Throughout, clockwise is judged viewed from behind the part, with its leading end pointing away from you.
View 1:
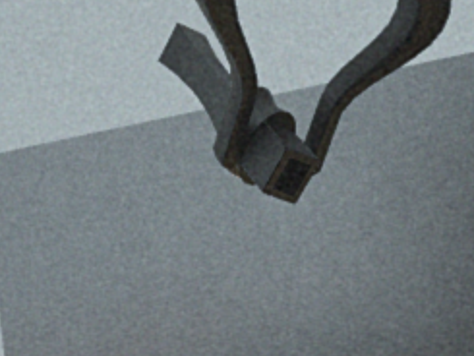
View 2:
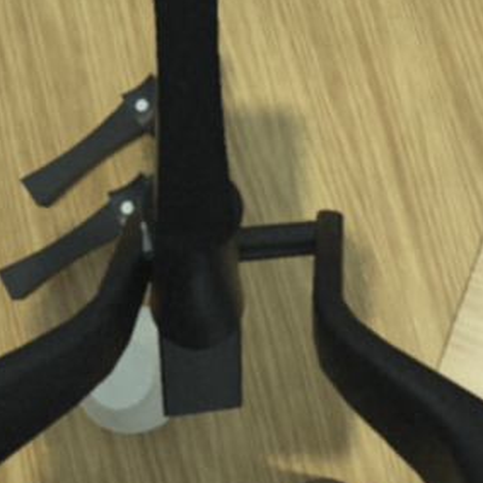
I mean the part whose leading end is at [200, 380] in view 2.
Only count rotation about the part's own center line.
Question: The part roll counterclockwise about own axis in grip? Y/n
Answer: Yes

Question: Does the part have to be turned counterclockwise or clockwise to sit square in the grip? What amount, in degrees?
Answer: 13° clockwise
